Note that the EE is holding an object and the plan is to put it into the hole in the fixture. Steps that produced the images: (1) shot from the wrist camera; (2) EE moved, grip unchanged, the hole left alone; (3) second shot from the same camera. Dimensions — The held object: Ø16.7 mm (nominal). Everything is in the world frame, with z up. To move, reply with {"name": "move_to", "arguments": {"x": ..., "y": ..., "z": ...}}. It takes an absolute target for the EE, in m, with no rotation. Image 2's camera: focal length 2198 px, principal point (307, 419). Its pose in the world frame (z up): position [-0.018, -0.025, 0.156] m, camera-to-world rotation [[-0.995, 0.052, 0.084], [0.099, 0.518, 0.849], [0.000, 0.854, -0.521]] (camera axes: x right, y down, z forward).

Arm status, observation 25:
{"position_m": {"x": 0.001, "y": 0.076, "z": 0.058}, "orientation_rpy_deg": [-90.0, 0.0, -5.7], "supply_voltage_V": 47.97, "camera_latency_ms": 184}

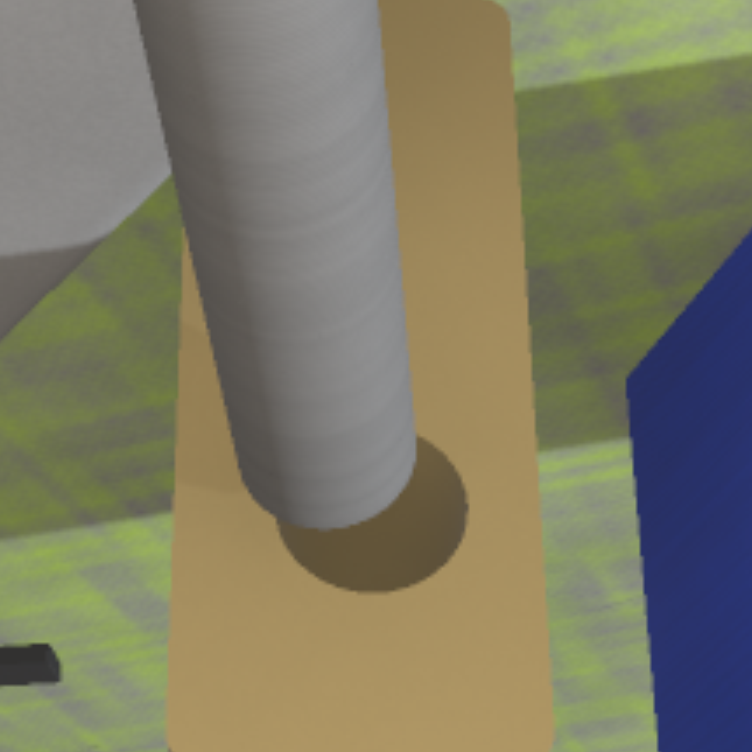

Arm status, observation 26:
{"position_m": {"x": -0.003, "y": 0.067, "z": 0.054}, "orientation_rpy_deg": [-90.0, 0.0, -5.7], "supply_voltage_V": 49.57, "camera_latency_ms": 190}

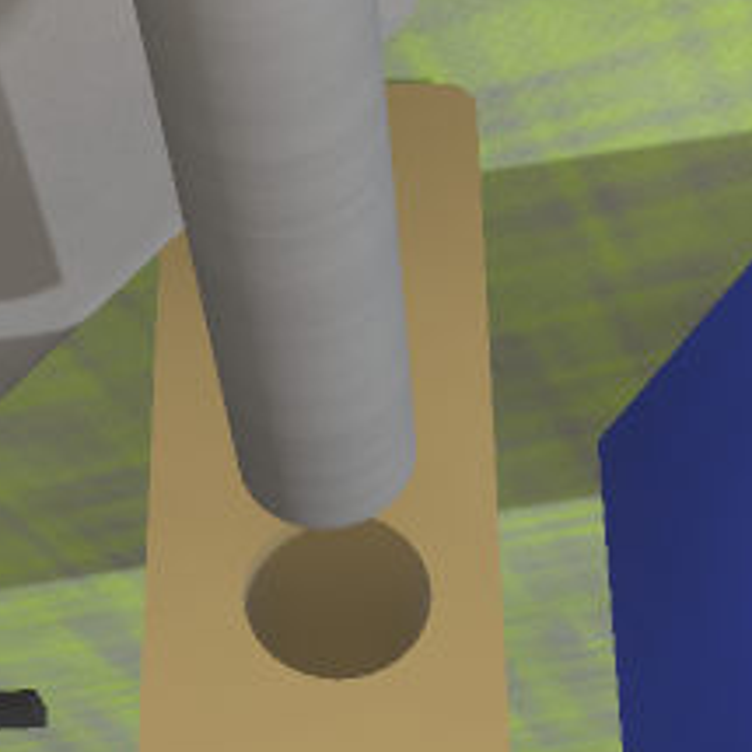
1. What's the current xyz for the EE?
{"x": -0.003, "y": 0.067, "z": 0.054}

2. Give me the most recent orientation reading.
[-90.0, 0.0, -5.7]

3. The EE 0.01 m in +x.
{"name": "move_to", "arguments": {"x": 0.007, "y": 0.067, "z": 0.054}}

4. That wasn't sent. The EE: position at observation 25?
{"x": 0.001, "y": 0.076, "z": 0.058}
